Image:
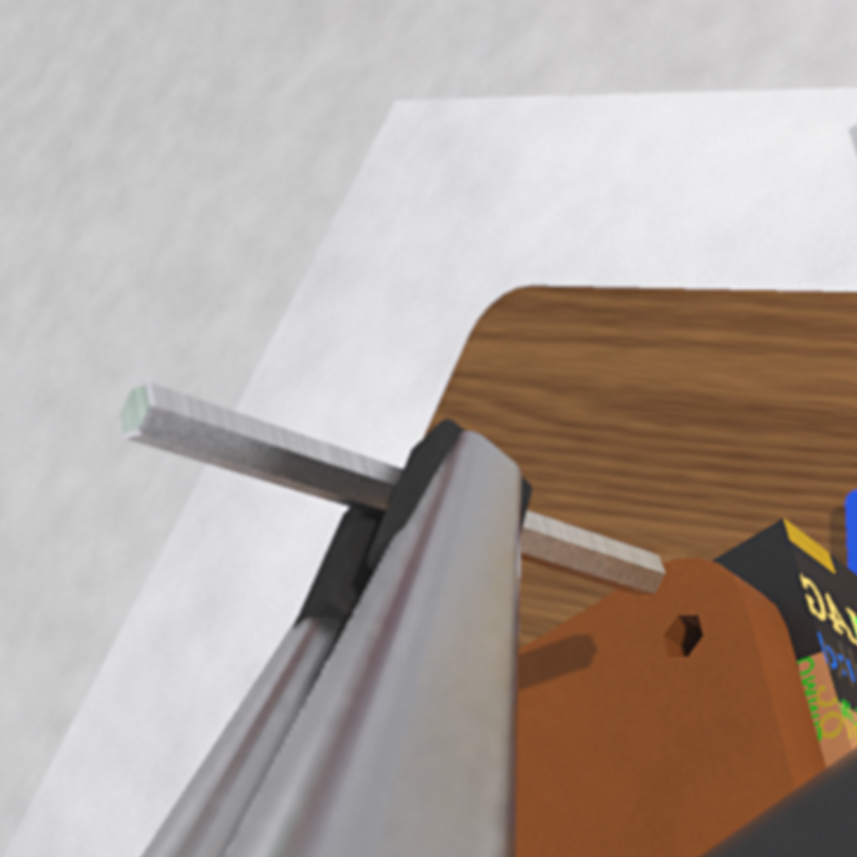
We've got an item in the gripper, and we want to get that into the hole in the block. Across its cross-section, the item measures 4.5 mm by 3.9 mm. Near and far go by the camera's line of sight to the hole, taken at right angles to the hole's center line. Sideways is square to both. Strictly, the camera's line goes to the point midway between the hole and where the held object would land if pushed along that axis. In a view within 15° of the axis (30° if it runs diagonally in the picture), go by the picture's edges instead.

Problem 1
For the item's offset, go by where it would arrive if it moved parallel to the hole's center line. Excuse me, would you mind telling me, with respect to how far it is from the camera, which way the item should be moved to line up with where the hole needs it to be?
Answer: Farther from the camera
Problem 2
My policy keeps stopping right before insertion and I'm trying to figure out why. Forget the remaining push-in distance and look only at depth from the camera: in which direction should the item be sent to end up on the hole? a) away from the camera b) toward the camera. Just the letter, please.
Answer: a
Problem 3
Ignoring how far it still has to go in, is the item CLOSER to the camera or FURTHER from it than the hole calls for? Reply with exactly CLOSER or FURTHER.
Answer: CLOSER
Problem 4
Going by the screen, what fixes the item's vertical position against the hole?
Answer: Bring it lower
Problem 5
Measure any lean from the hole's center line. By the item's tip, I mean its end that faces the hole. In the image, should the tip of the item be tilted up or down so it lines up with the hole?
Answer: down
